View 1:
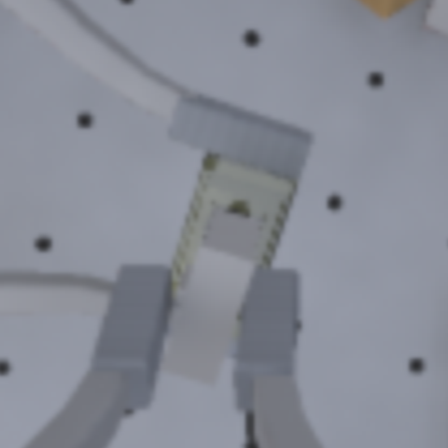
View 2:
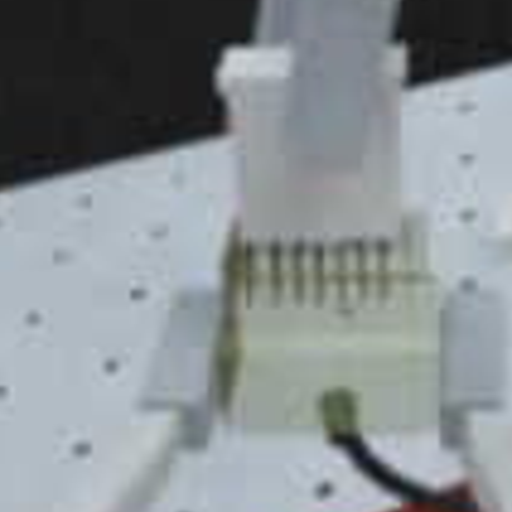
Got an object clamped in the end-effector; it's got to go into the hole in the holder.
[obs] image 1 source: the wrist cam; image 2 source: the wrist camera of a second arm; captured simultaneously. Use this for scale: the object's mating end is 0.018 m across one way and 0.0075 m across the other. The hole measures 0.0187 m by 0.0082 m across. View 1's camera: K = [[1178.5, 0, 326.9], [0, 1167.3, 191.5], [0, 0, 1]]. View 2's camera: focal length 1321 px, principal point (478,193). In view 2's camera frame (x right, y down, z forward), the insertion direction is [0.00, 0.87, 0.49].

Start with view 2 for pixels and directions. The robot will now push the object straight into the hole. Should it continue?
Yes. It's lined up and straight, so slide it straight in.
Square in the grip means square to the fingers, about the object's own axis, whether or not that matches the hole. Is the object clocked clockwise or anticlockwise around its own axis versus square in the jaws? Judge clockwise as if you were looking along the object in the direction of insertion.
Clockwise
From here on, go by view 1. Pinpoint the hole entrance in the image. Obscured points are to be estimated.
(222,265)
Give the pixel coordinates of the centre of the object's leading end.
(222,266)
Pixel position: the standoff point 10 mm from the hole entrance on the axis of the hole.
(215,288)
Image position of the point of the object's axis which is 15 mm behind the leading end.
(211,302)
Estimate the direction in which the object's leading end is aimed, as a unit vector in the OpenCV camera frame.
[0.01, -0.28, 0.96]
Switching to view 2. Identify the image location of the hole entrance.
(327,236)
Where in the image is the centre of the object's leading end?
(324,225)
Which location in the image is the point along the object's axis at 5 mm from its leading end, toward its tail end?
(321,187)
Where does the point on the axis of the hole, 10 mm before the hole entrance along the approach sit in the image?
(322,160)
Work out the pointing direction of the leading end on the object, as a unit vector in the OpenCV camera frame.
[0.00, 0.88, 0.48]
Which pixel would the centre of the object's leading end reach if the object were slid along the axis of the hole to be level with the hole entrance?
(324,236)
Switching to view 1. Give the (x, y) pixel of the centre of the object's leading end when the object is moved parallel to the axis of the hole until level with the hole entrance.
(222,263)
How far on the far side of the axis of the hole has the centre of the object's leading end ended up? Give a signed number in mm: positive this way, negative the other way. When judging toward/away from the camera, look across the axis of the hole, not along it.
0
